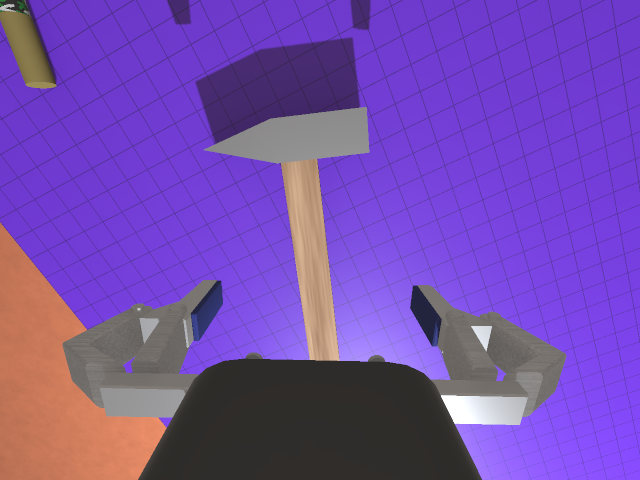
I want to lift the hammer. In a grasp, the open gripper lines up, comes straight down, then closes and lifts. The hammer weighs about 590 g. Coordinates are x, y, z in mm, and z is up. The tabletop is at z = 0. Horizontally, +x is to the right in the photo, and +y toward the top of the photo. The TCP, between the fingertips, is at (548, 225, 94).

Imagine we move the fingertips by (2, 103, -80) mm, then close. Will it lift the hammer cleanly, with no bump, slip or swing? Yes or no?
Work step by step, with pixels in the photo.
Open fingertips: (248, 100) and (392, 104)
Their height above the table: 14 mm
Way in: clear.
The fingers overlap it by 14 mm from their tips.
They meet a corner or a slope.
That's too steep for friction to hold.
Answer: No
